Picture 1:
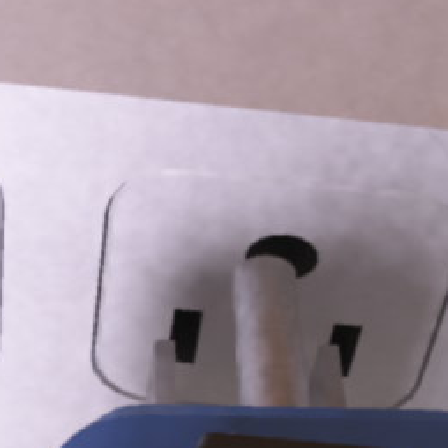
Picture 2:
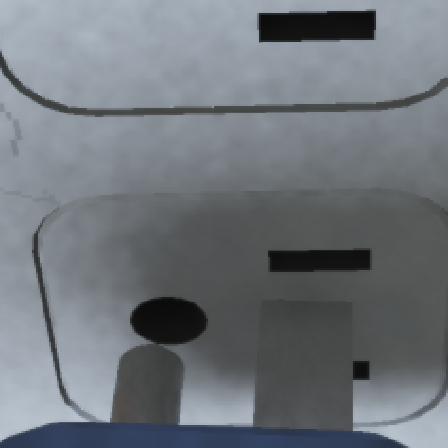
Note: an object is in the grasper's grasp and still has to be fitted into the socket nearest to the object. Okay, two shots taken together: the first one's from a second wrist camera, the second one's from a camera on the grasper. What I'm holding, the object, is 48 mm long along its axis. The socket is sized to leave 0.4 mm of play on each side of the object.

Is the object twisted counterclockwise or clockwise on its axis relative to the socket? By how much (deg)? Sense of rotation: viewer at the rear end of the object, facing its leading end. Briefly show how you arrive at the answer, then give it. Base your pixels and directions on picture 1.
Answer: Across its leading end, its midline runs from (157, 319) to (342, 325)
Matched to the socket, that would run from (157, 321) to (342, 324)
So it's rolled about 1° clockwise
=> Clockwise, 1°

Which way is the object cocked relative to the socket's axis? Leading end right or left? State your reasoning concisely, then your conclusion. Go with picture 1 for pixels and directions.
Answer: Leading end at (251, 322)
10 mm back along its center line: (260, 440)
If it were straight, that would be at (246, 443)
The difference has a component of 13.5 px right
At about 14.2 px/mm, that's 13.5 / 14.2 = 1.0 mm
Its rear end leans asin(1.0 / 10) = 6° that way, so its leading end points left
=> Left

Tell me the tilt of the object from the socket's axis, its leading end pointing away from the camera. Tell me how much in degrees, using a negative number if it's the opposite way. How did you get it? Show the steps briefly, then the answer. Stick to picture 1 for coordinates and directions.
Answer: Leading end at (251, 322)
10 mm back along its center line: (260, 440)
If it were straight, that would be at (246, 443)
The difference has a component of 2.6 px towards the camera
At about 7.9 px/mm, that's 2.6 / 7.9 = 0.3 mm
Its rear end leans asin(0.3 / 10) = 2° that way, so its leading end points away from the camera
=> 2

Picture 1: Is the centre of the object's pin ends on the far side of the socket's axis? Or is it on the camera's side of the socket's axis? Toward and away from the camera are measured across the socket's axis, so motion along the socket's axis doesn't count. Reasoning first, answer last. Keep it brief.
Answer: Picture 1: leading end at (251, 322), socket at (271, 305)
Picture 2: leading end at (234, 365), socket at (250, 319)
Let g be the gap along the axis, d the offset away from picture 1's camera, and s the offset to the right in picture 1
s ≈ -1.5 mm
In picture 1 it looks 1.3 mm out along the axis: 0.81 g + 0.59 d = 1.3
In picture 2 it looks -1.1 mm across the axis (right is positive): 0.99 d - 0.15 s = -1.1
Solving: g = 2.6 mm, d = -1.3 mm
=> Camera's side
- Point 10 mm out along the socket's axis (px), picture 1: (268, 420)
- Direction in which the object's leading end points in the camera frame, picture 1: [-0.09, -0.59, 0.80]
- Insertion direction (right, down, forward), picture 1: [0.00, -0.61, 0.79]
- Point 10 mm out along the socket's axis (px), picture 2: (249, 442)
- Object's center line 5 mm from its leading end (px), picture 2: (229, 422)
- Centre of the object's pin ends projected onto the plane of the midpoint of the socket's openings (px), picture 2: (234, 334)
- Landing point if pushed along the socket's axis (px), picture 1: (252, 293)

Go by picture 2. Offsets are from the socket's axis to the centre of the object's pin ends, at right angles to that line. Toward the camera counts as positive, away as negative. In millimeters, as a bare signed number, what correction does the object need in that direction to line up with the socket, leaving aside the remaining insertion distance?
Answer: 1.7

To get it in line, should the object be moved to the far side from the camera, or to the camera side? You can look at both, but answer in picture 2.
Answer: To the camera side, 1.7 mm.
